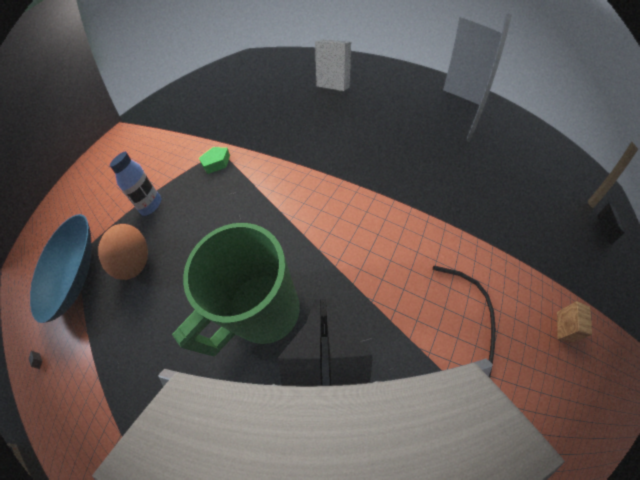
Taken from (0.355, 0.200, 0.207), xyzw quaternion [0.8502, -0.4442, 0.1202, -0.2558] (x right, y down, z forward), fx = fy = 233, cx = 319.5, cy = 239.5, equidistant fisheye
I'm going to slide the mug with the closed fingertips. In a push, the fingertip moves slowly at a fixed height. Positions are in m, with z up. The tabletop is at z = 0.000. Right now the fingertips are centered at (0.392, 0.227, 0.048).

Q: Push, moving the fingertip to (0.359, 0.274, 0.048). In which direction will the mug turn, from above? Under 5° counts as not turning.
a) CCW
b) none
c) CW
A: c

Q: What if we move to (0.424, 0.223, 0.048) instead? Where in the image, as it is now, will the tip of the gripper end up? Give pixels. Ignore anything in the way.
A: (353, 276)

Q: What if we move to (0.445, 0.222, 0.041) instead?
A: (367, 261)

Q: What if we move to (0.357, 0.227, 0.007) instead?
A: (299, 353)

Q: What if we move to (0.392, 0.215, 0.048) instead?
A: (337, 317)
